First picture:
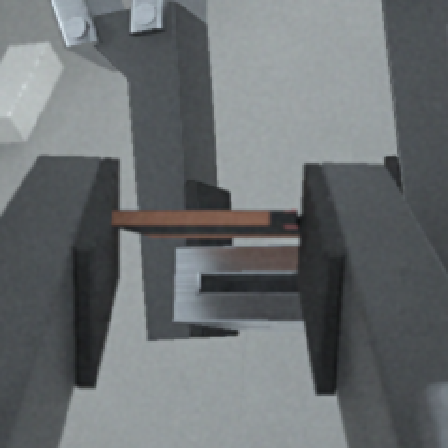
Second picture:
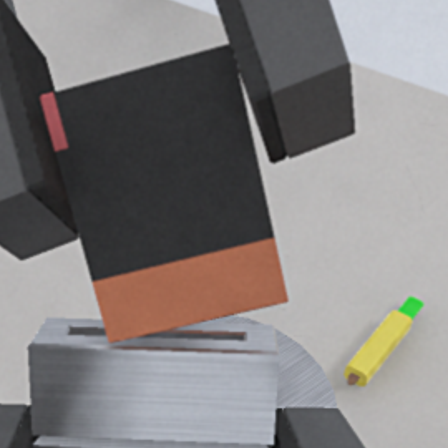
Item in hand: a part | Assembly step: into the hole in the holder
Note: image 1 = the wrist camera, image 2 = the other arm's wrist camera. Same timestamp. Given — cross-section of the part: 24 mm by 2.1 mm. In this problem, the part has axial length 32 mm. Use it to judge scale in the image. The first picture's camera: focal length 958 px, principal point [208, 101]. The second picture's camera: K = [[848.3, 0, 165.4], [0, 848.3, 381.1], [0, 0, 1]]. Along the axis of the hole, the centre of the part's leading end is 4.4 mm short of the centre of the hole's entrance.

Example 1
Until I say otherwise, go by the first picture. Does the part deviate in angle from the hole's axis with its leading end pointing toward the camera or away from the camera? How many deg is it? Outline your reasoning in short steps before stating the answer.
If it were straight, the part would be seen about 22° from end-on
It's seen about 6° from end-on
Its back end leans 22 - 6 = 16° toward the camera, so its leading end points away from the camera
Final answer: 16° away

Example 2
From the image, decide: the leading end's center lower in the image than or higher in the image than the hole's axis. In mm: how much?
5.5 mm higher

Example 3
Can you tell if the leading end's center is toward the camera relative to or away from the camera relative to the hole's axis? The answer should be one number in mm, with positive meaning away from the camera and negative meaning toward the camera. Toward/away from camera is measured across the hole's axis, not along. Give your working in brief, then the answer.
The first picture: leading end at [226, 231], hole at [271, 283]
The second picture: leading end at [197, 321], hole at [155, 333]
Let g be the gap along the axis, d the offset away from the first picture's camera, and s the offset downward in the first picture
s ≈ -5.5 mm
In the first picture it looks 8.9 mm out along the axis: 0.32 g + 0.94 d + 0.05 s = 8.9
In the second picture it looks 1.6 mm out along the axis: 0.95 g - 0.12 d + 0.3 s = 1.6
Solving: g = 4.5 mm, d = 8.2 mm
Final answer: 8.2
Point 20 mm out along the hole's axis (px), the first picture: [226, 270]
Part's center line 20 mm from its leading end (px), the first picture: [213, 223]
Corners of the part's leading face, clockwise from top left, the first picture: [152, 224], [302, 224], [302, 238], [152, 238]
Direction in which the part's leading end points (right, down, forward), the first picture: [0.12, 0.19, 0.98]
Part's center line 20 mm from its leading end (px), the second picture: [160, 169]
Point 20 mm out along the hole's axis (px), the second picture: [157, 190]
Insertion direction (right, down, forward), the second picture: [-0.01, 0.93, 0.37]
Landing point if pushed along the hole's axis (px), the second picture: [197, 353]
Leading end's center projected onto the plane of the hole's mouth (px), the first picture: [236, 235]

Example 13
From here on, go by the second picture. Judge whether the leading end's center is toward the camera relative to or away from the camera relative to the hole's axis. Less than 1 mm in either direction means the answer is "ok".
Toward

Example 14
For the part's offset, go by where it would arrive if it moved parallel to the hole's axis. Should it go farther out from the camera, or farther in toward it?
Farther out from the camera, 8.1 mm.

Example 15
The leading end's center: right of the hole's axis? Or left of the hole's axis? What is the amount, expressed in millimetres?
5.7 mm right

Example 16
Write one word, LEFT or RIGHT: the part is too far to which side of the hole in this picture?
RIGHT
